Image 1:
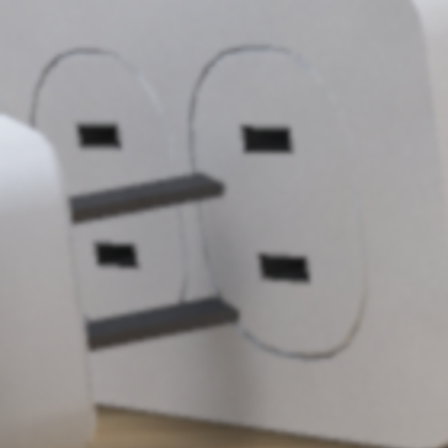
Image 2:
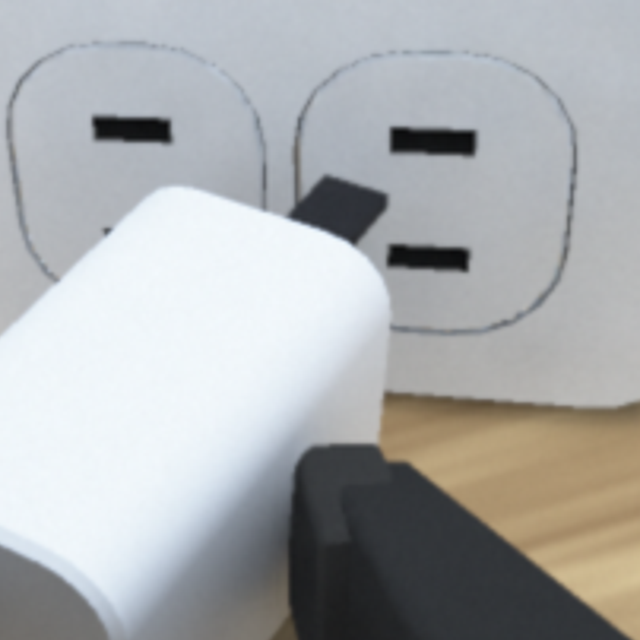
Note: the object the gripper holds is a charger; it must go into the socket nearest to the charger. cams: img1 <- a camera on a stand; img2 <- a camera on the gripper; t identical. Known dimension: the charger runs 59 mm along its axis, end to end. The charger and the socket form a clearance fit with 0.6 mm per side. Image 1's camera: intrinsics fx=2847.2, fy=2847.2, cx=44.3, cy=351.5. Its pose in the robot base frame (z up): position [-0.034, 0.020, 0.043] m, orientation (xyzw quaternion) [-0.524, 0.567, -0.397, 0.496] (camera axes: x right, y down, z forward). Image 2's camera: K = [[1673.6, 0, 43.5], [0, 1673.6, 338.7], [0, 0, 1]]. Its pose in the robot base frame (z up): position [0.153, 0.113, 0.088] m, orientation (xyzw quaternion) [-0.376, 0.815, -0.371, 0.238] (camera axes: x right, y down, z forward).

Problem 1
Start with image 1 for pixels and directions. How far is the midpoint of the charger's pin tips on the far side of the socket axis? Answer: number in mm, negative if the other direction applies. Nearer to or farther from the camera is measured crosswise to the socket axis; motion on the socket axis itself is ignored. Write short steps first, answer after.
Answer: Image 1: tip at (223, 246), socket at (275, 204)
Image 2: tip at (353, 244), socket at (430, 201)
Let g be the gap along the axis, d the offset away from image 1's camera, and s the offset downward in image 1
s ≈ 2.6 mm
In image 1 it looks 6.0 mm out along the axis: 0.78 g + 0.62 d = 6.0
In image 2 it looks -6.4 mm across the axis (right is positive): -0.96 d + 0.28 s = -6.4
Solving: g = 1.8 mm, d = 7.4 mm
So: +7.4

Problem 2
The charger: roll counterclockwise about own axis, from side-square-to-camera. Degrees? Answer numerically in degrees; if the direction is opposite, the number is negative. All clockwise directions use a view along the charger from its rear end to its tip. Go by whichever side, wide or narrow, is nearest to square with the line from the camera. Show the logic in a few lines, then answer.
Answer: Across its tip, its midline runs from (214, 176) to (231, 315)
Square to the camera, that would run from (209, 175) to (236, 316)
So it's rolled about 14° clockwise
So: -14

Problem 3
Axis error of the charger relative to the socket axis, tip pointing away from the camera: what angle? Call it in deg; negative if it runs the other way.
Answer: -19

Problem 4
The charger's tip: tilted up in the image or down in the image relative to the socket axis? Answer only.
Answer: down

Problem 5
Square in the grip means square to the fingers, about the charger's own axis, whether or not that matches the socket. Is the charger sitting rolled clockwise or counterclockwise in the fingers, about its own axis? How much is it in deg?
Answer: counterclockwise, 1°

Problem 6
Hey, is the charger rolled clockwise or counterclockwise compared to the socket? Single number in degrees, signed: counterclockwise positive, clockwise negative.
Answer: -4

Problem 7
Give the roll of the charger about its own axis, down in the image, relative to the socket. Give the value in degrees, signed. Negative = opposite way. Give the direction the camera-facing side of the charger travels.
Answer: +4

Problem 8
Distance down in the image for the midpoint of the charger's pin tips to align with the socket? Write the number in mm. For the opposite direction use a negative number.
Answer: -2.6

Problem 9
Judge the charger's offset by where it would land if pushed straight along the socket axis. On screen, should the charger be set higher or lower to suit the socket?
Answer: higher
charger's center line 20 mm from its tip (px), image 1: (29, 283)
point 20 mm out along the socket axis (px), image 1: (112, 247)
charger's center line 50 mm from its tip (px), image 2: (52, 593)
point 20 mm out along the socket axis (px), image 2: (411, 336)
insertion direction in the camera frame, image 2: [0.25, -0.62, 0.75]
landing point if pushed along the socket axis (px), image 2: (355, 233)
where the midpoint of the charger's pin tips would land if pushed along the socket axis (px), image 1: (237, 242)

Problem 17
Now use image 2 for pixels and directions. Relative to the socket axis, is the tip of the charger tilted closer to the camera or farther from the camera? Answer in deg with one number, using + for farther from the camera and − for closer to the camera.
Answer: -2
